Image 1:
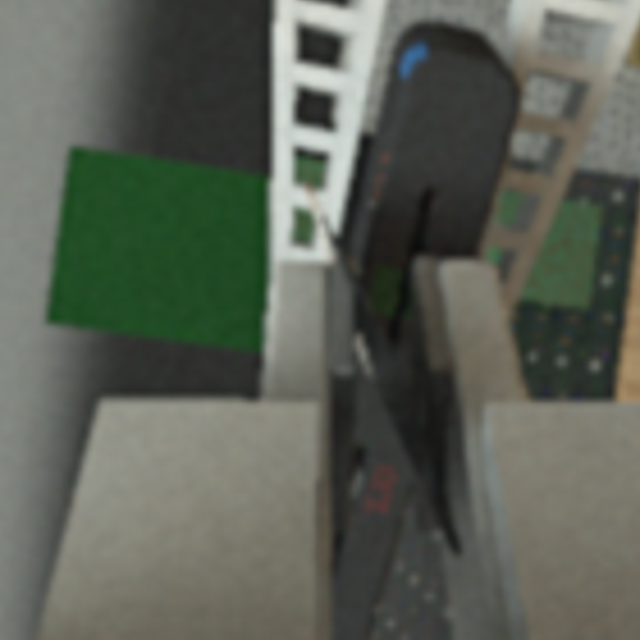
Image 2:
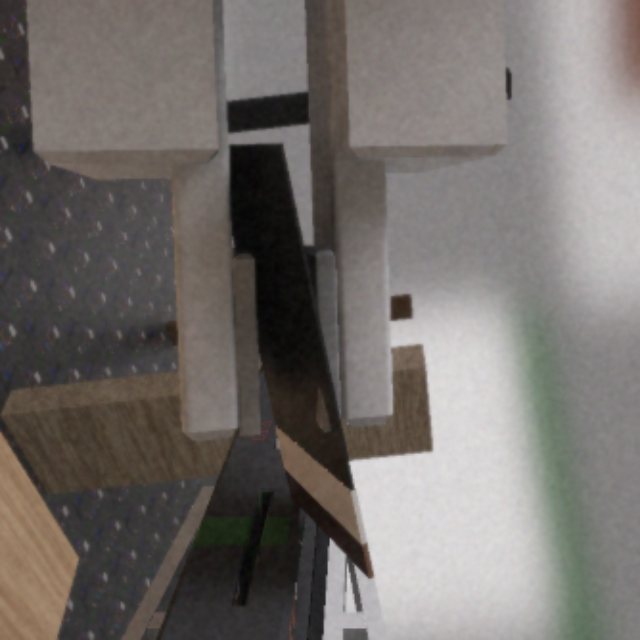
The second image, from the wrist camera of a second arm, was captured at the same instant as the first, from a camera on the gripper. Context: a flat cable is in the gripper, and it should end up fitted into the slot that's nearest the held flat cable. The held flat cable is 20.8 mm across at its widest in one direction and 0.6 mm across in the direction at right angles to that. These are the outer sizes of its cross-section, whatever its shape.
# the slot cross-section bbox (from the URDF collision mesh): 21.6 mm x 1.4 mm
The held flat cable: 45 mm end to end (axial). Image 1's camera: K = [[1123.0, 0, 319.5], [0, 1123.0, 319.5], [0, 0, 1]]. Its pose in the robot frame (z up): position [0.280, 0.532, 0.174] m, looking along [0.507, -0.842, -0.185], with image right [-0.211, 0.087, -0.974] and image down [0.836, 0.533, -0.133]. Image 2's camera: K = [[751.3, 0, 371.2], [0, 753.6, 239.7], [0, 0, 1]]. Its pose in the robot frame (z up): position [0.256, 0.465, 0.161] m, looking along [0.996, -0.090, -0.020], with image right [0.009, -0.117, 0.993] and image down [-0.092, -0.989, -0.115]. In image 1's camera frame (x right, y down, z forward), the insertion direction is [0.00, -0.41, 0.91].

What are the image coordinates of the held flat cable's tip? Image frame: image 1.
(333, 266)
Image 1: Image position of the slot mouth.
(407, 279)
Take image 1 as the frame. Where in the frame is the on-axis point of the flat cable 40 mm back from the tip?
(428, 467)
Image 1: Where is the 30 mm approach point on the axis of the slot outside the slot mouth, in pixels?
(431, 410)
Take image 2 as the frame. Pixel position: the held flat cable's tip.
(328, 533)
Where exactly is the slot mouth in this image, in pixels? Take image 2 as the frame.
(254, 539)
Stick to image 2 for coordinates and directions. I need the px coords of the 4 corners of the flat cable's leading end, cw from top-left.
(292, 498), (296, 496), (373, 575), (368, 578)
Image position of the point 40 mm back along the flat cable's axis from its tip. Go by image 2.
(252, 188)
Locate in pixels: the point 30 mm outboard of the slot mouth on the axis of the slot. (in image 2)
(244, 285)
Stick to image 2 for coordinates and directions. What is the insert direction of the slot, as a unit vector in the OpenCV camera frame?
[0.00, 0.98, 0.21]
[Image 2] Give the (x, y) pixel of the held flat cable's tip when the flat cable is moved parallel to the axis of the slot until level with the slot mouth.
(328, 541)
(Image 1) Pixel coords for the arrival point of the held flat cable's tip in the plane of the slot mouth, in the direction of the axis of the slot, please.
(333, 263)
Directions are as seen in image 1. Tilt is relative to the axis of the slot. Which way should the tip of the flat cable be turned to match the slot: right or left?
Right
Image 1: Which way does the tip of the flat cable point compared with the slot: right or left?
Left
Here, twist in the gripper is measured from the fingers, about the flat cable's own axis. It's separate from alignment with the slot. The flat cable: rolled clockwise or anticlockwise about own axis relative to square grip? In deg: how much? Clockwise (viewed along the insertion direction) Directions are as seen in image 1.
Anticlockwise, 17.1°
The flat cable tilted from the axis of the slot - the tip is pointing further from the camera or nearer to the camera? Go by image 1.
Nearer
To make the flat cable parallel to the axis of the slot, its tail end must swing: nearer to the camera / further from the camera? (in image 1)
Nearer
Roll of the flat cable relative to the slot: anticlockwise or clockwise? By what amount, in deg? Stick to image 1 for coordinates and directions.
Anticlockwise, 28.8°
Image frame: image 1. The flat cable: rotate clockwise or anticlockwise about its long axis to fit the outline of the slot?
Clockwise
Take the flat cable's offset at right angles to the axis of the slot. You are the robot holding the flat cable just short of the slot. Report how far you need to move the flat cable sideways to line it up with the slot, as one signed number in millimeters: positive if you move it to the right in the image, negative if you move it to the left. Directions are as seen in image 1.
+8.0 mm
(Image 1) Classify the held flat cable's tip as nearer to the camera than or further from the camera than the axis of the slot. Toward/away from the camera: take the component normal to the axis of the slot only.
Nearer
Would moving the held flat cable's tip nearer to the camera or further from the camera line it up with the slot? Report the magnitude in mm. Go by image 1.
Further, 2.9 mm
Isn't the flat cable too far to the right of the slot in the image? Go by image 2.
Yes
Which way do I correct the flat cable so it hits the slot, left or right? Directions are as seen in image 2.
left
